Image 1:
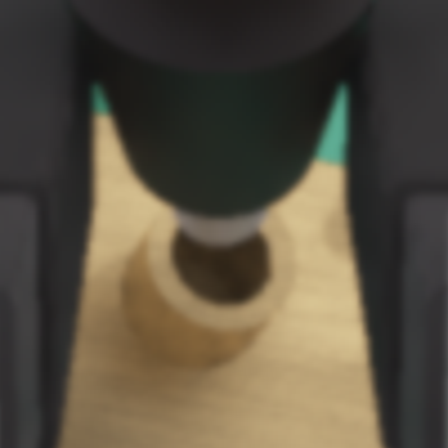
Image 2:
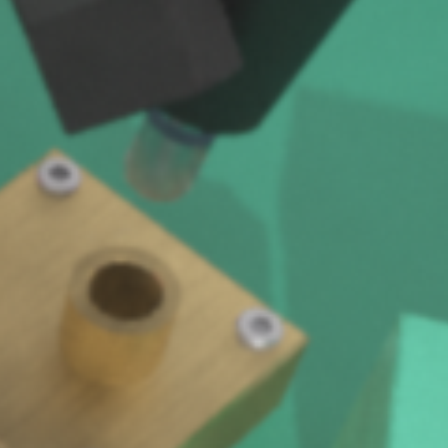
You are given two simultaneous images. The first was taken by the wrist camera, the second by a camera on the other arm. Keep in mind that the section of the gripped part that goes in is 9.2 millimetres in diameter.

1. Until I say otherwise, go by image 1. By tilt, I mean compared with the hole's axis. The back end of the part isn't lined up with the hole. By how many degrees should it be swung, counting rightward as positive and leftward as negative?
+15.4°

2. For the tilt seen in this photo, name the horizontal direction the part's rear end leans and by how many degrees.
Left, 15.4°

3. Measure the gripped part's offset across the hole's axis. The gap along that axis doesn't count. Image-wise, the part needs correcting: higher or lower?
Higher

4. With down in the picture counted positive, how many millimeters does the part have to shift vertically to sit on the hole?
-2.1 mm
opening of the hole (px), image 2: (125, 289)
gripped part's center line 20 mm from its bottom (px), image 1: (220, 96)
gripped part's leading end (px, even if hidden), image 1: (220, 207)
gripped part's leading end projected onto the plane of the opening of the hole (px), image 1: (177, 269)
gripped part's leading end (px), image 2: (153, 182)

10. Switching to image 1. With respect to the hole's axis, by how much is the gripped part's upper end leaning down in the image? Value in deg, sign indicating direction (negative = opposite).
-3.9

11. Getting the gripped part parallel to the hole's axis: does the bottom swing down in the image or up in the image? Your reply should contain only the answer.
up
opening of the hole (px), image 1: (223, 254)
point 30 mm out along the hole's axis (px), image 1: (315, 127)
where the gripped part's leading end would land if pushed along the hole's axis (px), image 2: (132, 261)

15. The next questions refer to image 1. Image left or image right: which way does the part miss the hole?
Image left

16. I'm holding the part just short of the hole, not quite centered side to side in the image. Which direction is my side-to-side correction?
Rightward.
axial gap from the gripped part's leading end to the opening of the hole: 15.8 mm
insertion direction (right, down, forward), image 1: [-0.27, 0.52, 0.81]

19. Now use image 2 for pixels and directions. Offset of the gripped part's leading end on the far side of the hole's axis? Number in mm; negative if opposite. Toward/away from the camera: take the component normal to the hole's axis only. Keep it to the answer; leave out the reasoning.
5.1

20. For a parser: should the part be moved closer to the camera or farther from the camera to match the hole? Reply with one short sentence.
It should be moved closer to the camera.
